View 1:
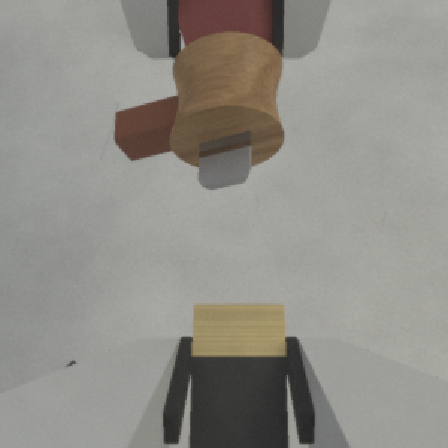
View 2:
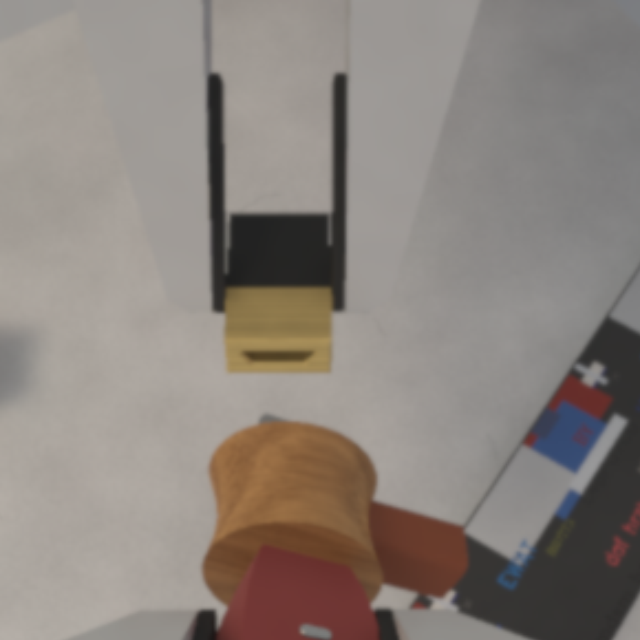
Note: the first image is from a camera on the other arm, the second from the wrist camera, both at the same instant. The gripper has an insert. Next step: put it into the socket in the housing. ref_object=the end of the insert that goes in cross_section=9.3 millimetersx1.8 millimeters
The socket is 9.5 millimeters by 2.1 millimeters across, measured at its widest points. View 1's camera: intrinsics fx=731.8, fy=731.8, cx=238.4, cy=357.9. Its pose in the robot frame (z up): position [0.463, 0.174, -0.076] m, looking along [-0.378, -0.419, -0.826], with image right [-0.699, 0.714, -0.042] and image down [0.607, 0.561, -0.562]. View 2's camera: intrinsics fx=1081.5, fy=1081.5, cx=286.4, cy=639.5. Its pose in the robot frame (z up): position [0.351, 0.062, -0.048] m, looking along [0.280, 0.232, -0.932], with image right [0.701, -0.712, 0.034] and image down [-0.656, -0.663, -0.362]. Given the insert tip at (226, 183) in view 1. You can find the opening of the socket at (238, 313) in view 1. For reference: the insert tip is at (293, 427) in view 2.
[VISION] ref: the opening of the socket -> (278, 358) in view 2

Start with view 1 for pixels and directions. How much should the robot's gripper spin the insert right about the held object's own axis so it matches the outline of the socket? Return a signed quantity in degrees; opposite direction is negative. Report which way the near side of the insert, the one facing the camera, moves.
21.9
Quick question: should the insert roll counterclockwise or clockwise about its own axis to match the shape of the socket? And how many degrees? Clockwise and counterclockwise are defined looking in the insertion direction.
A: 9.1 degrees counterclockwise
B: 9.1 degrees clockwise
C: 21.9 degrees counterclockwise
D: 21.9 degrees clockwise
C
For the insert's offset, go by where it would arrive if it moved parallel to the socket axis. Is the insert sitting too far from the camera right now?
No
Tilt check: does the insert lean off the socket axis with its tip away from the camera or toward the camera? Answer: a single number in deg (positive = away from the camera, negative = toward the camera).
6.9
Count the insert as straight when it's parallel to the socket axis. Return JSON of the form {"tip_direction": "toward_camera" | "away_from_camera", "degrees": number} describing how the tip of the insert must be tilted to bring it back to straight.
{"tip_direction": "toward_camera", "degrees": 6.9}
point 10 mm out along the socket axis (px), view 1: (238, 261)
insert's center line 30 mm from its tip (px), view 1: (227, 35)
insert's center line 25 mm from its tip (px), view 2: (292, 596)
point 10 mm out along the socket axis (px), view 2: (278, 416)
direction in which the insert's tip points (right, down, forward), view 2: [0.01, -0.81, 0.58]
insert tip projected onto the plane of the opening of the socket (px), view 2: (293, 308)
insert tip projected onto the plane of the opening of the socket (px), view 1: (225, 284)
